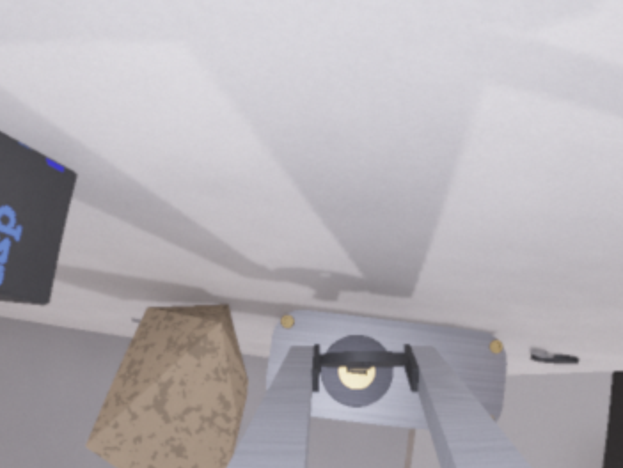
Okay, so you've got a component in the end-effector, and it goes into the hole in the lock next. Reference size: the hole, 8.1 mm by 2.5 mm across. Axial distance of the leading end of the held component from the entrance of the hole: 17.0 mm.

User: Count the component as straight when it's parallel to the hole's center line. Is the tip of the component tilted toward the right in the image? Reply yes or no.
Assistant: no
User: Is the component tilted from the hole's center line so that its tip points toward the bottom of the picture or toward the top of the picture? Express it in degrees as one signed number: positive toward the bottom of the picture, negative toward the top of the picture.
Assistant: 1
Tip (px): (357, 368)
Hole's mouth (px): (356, 370)
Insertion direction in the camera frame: [0.03, 0.13, 0.99]
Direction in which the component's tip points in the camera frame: [0.00, 0.16, 0.99]
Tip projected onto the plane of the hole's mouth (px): (357, 370)
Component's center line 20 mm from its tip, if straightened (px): (358, 365)
